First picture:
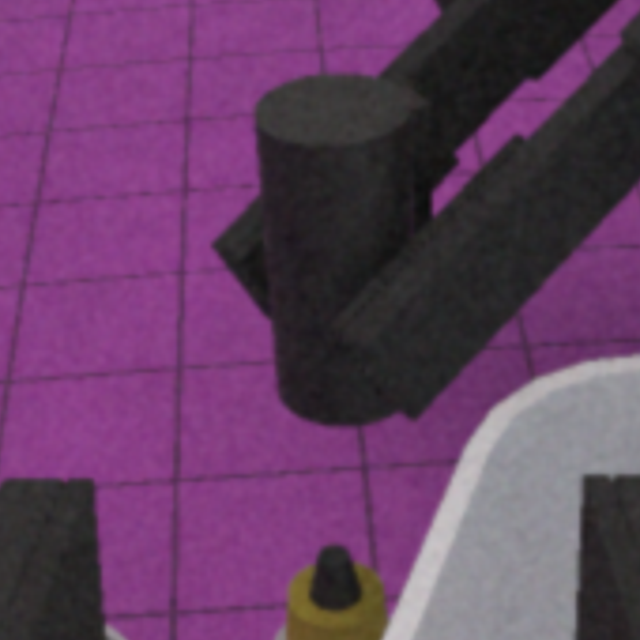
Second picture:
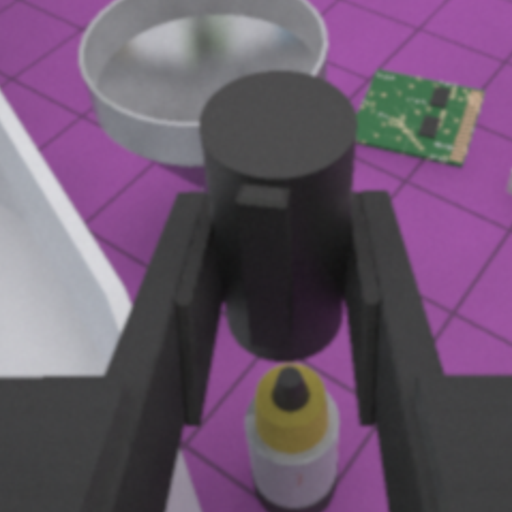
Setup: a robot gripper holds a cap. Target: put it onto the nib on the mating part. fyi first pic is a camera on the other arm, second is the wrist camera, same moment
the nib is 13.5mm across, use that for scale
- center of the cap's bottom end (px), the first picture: (347, 385)
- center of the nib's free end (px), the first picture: (333, 555)
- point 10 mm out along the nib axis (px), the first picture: (329, 493)
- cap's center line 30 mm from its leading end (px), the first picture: (335, 155)
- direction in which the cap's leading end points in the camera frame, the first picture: [0.04, 0.72, 0.69]
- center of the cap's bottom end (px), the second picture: (284, 312)
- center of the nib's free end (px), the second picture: (289, 376)
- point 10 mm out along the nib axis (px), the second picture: (288, 345)
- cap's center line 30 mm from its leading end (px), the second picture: (279, 159)
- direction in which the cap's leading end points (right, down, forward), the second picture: [0.01, 0.62, 0.78]
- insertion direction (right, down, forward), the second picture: [0.02, 0.62, 0.78]
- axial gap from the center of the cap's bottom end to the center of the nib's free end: 0.0244 m
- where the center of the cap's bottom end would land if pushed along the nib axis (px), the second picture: (289, 394)
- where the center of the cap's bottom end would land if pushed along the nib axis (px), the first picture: (355, 543)
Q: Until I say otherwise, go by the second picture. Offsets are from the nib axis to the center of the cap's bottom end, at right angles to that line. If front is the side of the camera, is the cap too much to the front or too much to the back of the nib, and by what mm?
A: Too much to the front, 3.3 mm.
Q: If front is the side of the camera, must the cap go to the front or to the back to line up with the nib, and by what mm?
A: To the back, 3.3 mm.
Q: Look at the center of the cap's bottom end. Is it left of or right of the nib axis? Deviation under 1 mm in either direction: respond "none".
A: none
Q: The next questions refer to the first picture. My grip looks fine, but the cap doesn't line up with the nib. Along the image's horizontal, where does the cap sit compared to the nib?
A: To the right of it.
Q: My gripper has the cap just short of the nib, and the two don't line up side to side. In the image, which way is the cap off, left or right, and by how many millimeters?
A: Right, 2.7 mm
